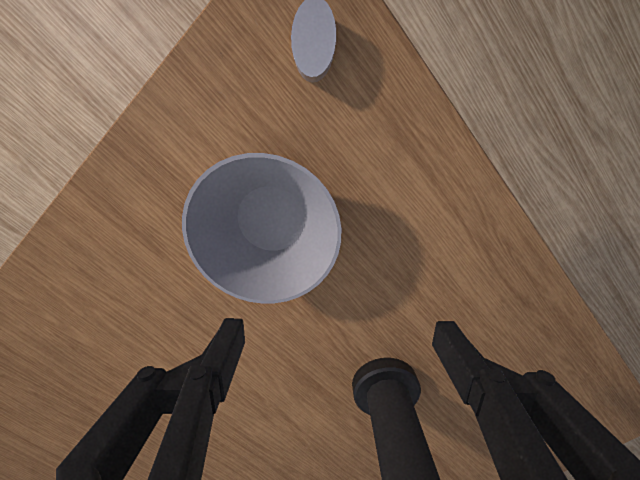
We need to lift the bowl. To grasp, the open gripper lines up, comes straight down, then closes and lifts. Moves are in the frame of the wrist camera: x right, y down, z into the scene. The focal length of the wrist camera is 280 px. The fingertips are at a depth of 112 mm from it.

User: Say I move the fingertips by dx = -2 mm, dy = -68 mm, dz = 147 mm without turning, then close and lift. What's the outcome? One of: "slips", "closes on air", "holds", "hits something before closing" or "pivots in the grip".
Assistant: pivots in the grip
